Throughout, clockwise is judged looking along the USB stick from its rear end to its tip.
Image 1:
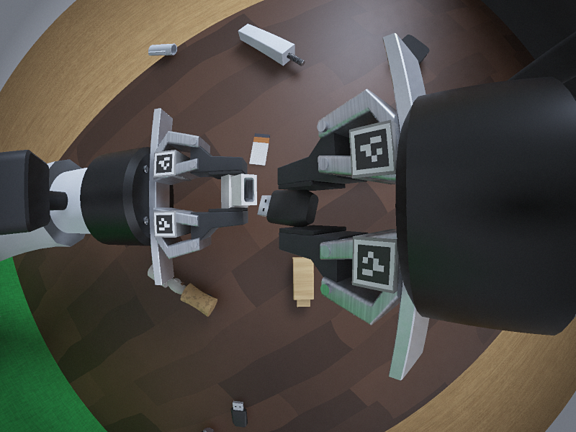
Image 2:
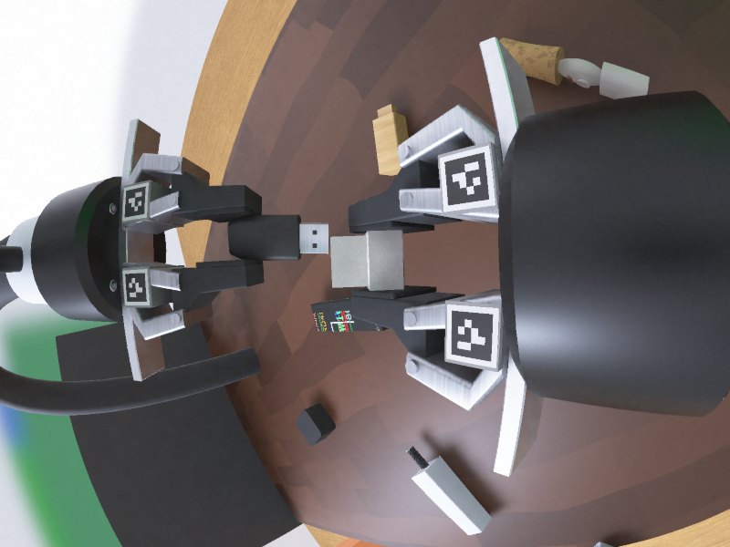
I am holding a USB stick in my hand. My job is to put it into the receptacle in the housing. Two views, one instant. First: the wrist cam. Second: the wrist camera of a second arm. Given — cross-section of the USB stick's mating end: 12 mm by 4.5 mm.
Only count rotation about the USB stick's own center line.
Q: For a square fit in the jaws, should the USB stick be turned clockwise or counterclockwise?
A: Counterclockwise
